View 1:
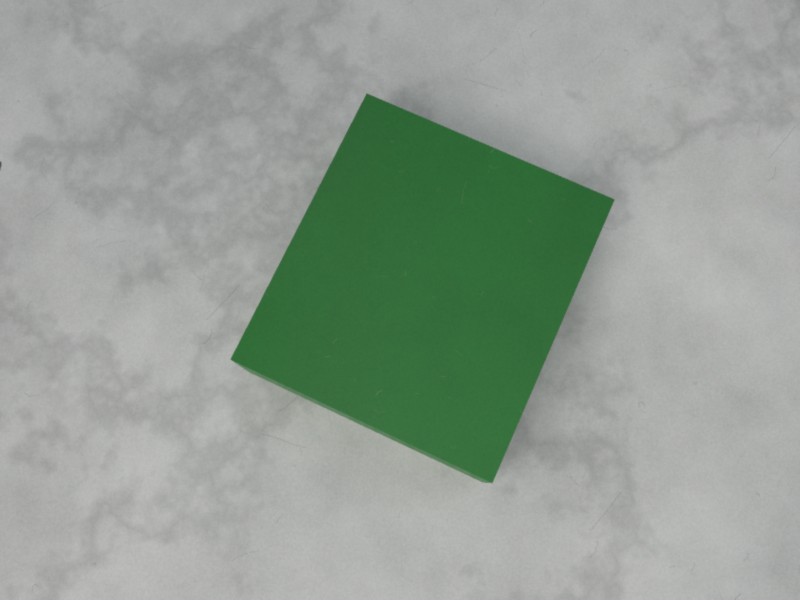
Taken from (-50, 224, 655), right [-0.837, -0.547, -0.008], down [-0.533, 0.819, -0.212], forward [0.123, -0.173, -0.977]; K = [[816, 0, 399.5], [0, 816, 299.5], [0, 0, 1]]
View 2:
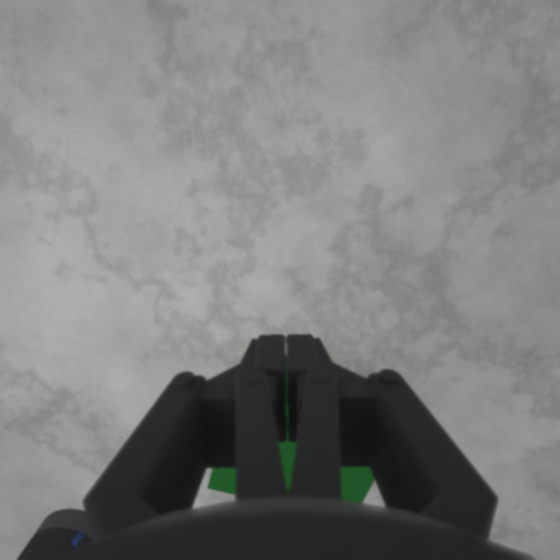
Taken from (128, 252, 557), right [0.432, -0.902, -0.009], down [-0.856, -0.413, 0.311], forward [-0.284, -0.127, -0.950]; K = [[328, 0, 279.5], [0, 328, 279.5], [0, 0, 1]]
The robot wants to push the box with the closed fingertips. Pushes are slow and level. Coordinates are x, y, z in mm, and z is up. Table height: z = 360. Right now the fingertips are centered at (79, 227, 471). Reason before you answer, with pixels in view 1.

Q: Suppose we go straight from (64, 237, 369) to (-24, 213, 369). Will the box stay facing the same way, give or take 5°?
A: Center of mass: (425, 289)
Path: (120, 331) to (363, 410)
Looking along the push, its line passes 46 mm right of the center of mass.
Pushing on the right turns it counterclockwise.
Answer: No.
